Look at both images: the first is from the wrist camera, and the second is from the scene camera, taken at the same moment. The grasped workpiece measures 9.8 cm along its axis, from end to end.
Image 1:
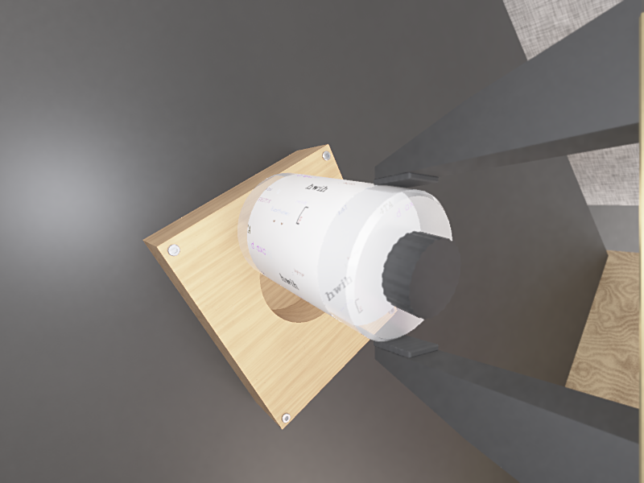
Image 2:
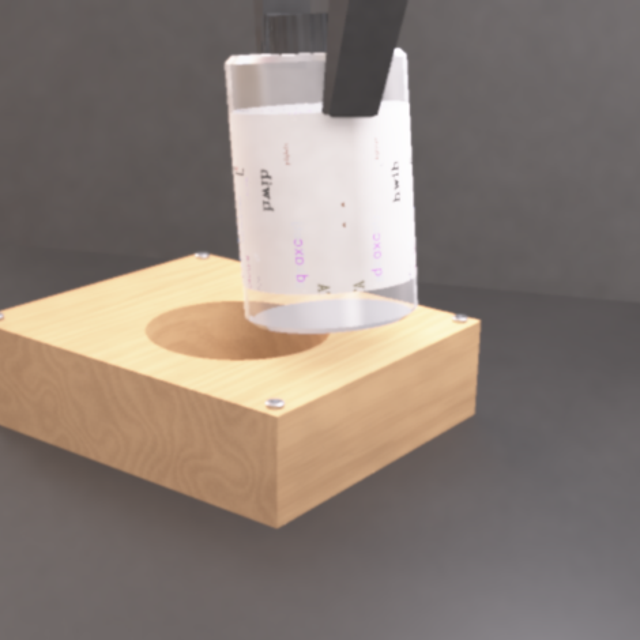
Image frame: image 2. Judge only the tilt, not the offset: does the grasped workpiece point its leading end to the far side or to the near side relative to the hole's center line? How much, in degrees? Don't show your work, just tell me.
6° to the near side
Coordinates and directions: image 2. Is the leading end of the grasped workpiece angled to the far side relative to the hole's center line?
no
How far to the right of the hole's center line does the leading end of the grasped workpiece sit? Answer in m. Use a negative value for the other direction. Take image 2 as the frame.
0.032
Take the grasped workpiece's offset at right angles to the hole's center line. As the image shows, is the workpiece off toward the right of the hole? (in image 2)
Yes
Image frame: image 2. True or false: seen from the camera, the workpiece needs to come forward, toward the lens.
False
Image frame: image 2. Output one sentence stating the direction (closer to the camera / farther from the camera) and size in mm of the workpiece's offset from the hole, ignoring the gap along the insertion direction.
The workpiece is 20 mm closer to the camera.
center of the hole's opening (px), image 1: x=306, y=271
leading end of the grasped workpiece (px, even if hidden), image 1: x=284, y=225
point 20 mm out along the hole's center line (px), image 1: x=326, y=276
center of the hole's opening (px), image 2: x=238, y=328
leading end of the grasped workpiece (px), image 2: x=331, y=315
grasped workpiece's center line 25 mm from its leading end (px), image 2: x=327, y=241
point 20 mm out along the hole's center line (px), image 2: x=238, y=274
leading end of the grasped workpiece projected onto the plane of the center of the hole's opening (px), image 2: x=331, y=348
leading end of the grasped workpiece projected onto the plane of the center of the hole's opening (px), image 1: x=274, y=224
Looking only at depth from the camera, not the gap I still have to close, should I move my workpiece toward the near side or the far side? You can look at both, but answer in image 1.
Toward the far side.
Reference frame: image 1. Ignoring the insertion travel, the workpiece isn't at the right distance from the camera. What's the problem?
It's too close to the camera.
